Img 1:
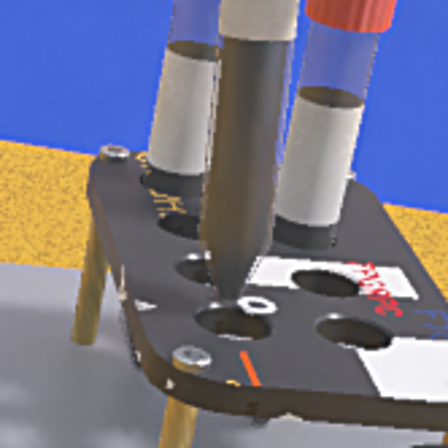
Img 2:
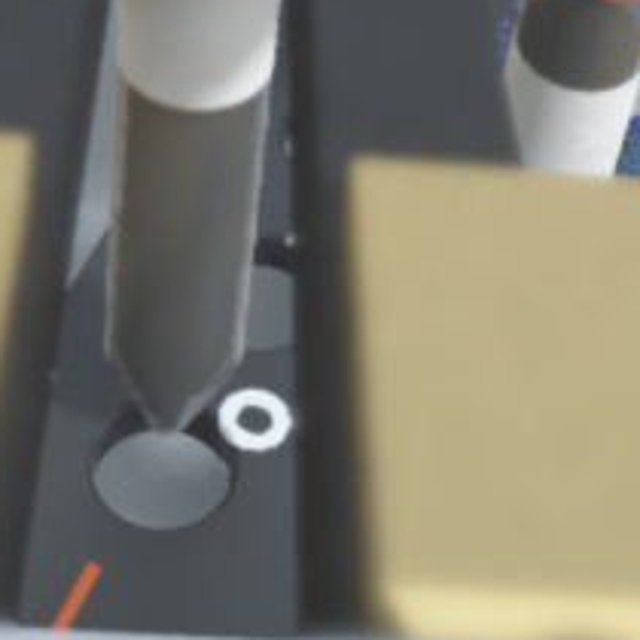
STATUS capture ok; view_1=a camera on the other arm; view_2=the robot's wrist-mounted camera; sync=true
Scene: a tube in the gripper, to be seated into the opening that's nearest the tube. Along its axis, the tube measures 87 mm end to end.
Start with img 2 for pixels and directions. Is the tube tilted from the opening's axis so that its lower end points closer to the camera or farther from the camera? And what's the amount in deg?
8 degrees closer
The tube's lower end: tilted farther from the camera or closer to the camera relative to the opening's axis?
closer
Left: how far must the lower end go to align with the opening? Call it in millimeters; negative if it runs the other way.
0
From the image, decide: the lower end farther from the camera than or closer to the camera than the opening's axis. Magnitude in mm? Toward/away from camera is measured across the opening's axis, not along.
3 mm farther
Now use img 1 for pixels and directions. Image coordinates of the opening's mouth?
(234, 321)
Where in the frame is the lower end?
(227, 302)
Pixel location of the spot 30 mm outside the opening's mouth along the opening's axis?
(270, 145)
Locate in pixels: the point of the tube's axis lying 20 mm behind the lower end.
(240, 181)
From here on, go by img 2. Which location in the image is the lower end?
(167, 422)
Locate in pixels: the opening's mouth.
(163, 462)
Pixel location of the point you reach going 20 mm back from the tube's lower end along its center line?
(179, 264)
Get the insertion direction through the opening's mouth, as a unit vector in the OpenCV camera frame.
[-0.10, 0.67, 0.74]
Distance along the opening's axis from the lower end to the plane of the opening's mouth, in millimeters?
2 mm
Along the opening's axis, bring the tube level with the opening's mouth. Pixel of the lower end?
(166, 434)
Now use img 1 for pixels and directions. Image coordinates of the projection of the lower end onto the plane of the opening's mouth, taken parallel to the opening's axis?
(225, 314)
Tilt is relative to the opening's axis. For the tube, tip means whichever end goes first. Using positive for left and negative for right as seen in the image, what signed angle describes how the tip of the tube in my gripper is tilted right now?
-5°
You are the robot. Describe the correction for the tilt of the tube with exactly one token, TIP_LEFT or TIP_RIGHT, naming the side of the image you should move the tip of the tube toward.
TIP_LEFT
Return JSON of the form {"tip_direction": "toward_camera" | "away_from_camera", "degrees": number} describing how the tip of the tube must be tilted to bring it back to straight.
{"tip_direction": "away_from_camera", "degrees": 6}
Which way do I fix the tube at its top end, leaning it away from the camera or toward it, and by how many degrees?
Toward the camera, 6°
